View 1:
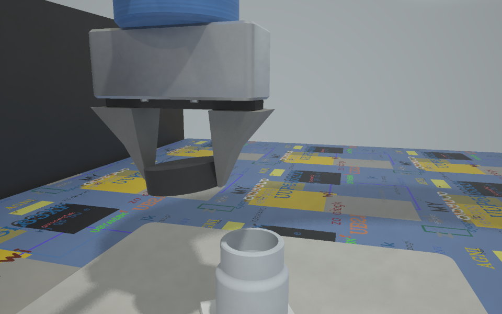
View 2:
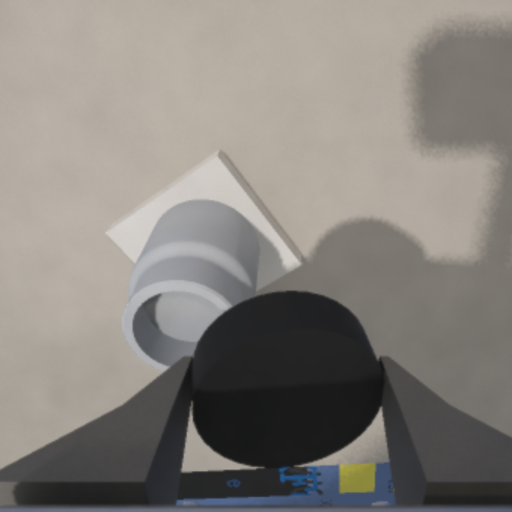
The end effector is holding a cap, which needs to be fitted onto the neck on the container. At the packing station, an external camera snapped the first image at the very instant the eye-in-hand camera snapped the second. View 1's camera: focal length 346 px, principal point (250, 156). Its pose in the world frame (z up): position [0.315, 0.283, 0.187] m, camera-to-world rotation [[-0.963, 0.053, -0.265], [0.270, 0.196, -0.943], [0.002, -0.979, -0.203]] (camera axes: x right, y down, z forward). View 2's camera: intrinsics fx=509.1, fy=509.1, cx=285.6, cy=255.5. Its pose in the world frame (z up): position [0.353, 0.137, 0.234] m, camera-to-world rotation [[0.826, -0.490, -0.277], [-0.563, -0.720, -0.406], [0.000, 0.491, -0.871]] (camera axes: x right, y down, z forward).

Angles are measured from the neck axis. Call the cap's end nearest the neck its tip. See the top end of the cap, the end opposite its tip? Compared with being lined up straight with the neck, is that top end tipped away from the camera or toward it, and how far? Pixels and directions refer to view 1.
Away from the camera, 5 degrees.
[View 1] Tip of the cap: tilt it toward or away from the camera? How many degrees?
Away, 5°
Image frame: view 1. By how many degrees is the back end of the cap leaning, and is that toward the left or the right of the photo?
7°, toward the left.
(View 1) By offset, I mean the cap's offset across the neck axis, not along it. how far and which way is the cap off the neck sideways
44.7 mm left
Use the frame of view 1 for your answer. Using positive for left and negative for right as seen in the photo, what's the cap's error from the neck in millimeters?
+44.7 mm
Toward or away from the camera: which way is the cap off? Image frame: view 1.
Toward the camera
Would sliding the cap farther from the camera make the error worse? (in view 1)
No
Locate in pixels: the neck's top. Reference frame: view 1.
(252, 240)
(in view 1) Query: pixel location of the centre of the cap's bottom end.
(187, 186)
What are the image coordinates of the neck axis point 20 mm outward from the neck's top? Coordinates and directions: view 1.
(252, 213)
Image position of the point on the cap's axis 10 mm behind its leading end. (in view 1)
(184, 171)
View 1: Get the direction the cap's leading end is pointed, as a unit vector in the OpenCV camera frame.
[0.13, 0.98, 0.12]
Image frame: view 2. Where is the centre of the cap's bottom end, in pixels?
(281, 362)
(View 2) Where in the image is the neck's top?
(181, 331)
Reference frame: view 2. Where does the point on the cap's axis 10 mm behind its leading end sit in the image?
(287, 387)
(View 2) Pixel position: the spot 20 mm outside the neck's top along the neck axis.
(171, 367)
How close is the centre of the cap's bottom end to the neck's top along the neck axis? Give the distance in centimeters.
4.28 cm
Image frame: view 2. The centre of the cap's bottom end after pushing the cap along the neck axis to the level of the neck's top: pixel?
(282, 284)
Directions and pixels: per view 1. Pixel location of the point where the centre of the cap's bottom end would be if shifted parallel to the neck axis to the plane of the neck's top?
(189, 245)
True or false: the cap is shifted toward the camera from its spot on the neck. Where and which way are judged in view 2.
True
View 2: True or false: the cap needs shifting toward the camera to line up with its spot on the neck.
False
